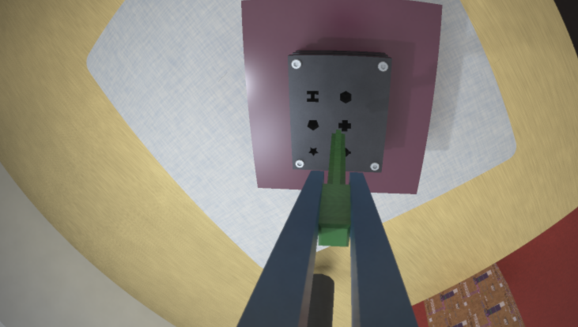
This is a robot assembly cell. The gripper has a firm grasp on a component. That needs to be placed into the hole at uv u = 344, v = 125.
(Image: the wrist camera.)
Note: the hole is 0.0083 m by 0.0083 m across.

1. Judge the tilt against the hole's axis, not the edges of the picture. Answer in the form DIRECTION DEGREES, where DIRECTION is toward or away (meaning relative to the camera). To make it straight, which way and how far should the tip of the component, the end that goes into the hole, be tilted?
away 2
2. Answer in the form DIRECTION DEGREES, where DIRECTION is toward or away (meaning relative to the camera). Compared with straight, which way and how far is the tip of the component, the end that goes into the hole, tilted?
toward 2
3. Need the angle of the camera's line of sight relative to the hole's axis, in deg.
20 degrees
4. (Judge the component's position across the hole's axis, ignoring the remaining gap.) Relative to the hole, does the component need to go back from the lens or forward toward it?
Back from the lens, 6.5 mm.
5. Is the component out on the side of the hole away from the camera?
No
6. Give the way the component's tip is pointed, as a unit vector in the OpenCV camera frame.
[0.06, -0.55, 0.83]
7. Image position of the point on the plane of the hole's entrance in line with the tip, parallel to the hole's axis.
(339, 116)
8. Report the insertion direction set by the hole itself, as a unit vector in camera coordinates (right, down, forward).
[0.07, -0.52, 0.85]
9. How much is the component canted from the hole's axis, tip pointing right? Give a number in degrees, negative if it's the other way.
-1
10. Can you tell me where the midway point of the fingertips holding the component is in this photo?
(336, 179)
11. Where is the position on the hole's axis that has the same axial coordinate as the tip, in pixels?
(344, 146)
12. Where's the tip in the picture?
(338, 135)
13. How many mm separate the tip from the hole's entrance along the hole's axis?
33.3 mm
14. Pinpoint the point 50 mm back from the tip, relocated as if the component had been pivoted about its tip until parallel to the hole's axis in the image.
(335, 183)
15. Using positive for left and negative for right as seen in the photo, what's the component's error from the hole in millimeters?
+3.6 mm
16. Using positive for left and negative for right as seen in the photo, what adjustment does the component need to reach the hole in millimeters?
-3.6 mm
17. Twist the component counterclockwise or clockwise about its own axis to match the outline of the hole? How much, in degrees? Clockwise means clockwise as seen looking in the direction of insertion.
Counterclockwise, 1 degree
